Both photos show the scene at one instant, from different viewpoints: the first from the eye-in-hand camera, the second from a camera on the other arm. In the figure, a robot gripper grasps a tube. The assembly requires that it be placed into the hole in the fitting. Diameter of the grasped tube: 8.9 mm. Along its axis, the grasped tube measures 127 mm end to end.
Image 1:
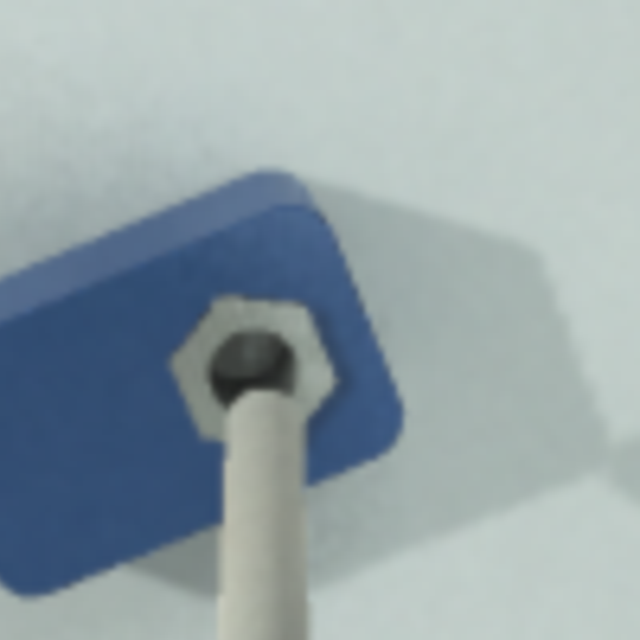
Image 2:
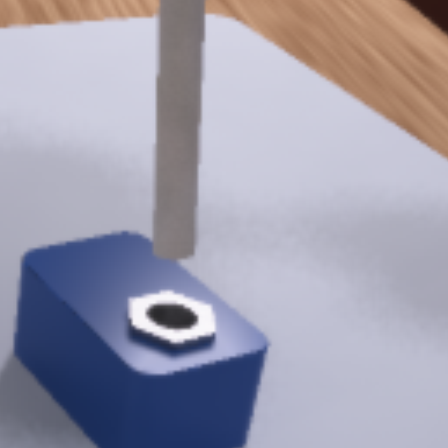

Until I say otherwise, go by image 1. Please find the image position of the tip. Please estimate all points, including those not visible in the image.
(265, 424)

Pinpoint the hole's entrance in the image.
(253, 372)

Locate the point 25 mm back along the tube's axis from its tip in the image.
(264, 509)

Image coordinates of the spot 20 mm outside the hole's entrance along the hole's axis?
(268, 416)

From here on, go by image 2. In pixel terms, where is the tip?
(173, 251)

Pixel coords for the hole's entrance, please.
(172, 315)

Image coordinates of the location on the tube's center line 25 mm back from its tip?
(177, 139)

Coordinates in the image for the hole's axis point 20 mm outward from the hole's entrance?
(185, 235)

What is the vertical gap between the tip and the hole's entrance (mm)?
16.2

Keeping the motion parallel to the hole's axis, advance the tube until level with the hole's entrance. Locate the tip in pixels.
(162, 315)

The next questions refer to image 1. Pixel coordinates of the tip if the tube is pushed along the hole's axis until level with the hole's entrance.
(253, 388)

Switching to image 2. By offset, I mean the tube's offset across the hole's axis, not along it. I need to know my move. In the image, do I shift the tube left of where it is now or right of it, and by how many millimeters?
Right of it, 1.9 mm

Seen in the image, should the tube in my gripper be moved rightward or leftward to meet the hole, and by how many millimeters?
Rightward, 1.9 mm

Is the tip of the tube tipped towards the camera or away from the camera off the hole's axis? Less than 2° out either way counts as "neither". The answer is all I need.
Towards

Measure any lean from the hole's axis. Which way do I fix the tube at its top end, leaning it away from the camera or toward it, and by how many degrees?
Toward the camera, 4°

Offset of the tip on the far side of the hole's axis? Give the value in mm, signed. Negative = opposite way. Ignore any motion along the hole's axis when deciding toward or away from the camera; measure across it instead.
-0.6

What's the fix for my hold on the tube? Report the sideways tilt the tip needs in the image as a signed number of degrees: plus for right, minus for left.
-7°
